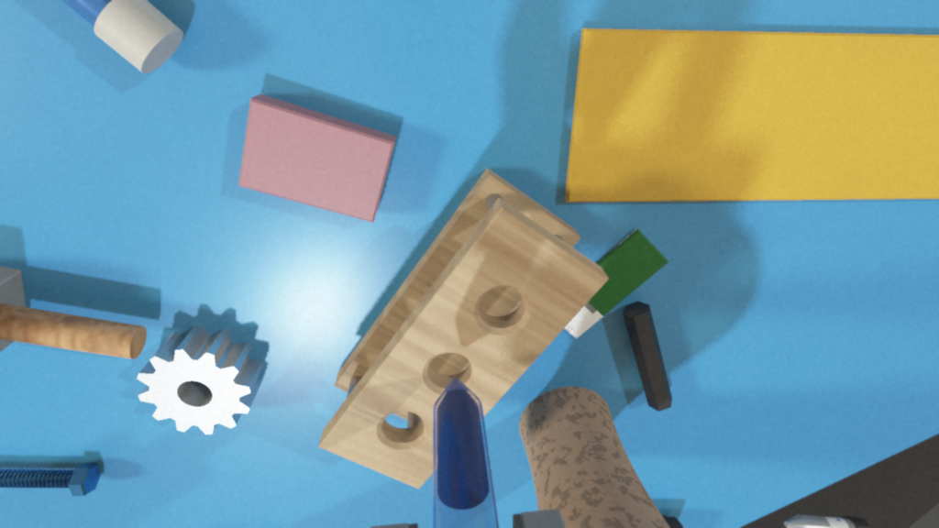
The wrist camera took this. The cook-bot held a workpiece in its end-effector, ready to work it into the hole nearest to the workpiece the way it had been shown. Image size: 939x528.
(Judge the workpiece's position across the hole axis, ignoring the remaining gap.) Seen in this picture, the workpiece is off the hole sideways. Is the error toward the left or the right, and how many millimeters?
Toward the right, 1 mm
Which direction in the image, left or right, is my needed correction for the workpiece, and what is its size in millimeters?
Left, 1 mm
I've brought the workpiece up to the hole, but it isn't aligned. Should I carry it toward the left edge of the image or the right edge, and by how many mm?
The left edge, 1 mm
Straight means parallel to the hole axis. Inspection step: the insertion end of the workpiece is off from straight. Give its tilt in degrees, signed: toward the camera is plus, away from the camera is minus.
-4.1°
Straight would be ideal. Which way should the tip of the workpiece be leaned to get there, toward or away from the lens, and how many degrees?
Toward the lens, 4.1°
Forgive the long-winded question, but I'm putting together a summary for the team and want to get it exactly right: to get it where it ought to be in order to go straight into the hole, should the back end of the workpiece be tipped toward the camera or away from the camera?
Away
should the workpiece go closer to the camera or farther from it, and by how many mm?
farther from the camera, 4 mm
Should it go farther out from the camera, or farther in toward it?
Farther out from the camera, 4 mm.
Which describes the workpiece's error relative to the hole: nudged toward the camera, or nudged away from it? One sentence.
It's nudged toward the camera.
